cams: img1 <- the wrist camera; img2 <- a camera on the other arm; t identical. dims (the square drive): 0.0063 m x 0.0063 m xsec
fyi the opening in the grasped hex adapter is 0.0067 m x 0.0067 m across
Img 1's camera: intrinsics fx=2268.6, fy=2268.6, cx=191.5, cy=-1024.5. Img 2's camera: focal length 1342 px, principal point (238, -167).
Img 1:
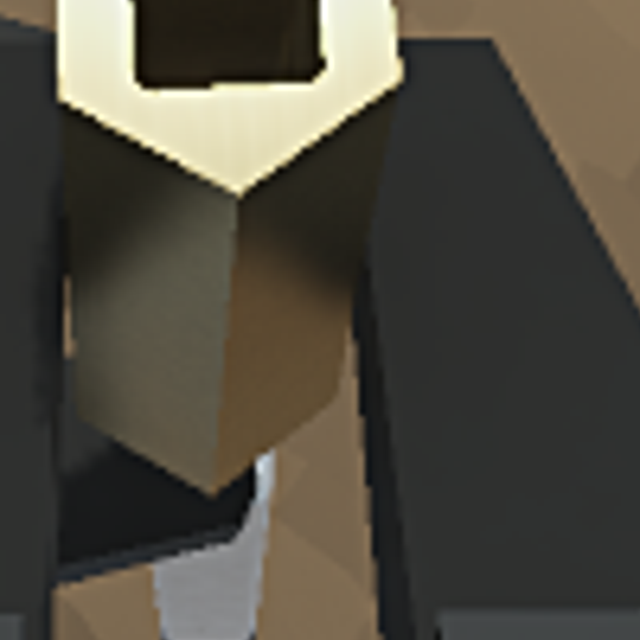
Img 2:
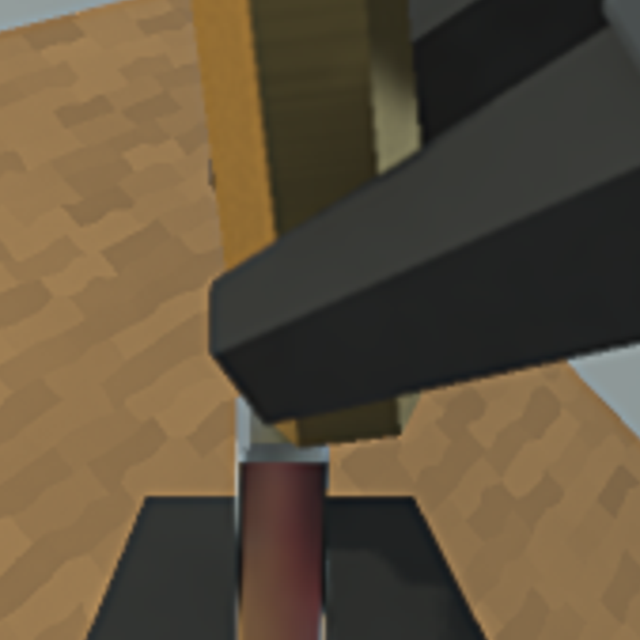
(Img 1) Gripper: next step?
Tilt the grasped hex adapter's rear end 6° toward the bottom of the picture, pivoting on its leading end. Turn it 3° clockwise, as seen from its rear end. Move the grasped hex adapter 4 mm toward the top of the picture. Then push it straight on.
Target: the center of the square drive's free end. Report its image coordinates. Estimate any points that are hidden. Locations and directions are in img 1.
(203, 248)
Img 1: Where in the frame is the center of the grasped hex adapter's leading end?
(201, 326)
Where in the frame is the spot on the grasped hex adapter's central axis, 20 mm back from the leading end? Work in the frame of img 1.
(212, 161)
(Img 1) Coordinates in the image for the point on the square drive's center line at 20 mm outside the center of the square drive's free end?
(201, 134)
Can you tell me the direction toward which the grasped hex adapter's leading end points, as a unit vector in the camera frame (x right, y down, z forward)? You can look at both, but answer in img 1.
[-0.02, 0.74, 0.68]
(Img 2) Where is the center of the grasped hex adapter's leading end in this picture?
(338, 383)
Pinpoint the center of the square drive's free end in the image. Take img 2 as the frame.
(282, 417)
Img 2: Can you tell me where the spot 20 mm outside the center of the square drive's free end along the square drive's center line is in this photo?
(285, 178)
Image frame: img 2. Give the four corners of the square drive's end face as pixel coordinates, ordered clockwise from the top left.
(244, 390), (316, 390), (321, 446), (245, 446)
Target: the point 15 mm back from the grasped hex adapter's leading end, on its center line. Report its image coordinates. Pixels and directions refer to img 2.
(320, 200)
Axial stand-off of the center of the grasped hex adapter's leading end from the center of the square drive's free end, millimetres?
3 mm
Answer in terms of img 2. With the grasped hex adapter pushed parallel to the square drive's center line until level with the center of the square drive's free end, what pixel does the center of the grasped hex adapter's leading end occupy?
(337, 418)
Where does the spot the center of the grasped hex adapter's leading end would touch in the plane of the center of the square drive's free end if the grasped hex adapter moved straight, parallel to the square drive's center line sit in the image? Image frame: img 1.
(201, 340)
